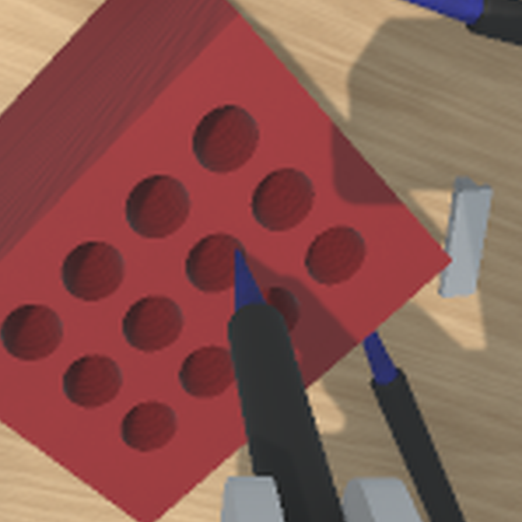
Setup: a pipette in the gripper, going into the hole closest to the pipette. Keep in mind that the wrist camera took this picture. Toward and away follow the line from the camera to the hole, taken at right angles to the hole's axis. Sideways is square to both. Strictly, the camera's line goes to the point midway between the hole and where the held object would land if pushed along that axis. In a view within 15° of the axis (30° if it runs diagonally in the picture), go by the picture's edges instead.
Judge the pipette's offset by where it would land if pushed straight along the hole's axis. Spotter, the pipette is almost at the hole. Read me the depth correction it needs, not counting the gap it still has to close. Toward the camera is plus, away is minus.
-1 mm

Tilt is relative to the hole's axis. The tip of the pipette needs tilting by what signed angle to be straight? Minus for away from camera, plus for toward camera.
+11°

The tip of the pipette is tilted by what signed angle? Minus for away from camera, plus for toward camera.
-11°

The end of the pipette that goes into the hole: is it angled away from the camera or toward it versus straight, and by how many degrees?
Away from the camera, 11°

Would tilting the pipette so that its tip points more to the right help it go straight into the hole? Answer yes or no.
no

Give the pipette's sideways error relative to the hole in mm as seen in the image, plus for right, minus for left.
+4 mm

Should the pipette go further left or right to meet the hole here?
left

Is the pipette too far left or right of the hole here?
right
